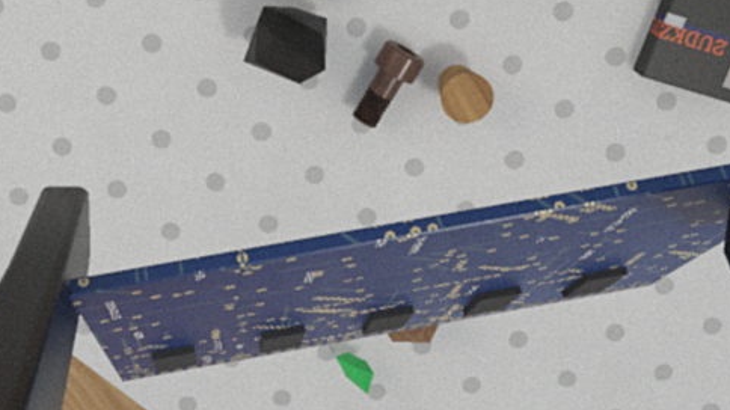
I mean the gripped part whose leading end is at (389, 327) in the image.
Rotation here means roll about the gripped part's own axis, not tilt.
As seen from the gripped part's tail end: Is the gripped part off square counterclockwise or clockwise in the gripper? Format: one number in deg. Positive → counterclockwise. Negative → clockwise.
10

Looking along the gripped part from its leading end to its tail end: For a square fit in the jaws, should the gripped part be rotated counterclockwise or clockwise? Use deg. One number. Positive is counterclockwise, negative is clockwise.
10

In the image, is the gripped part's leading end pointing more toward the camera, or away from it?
Away
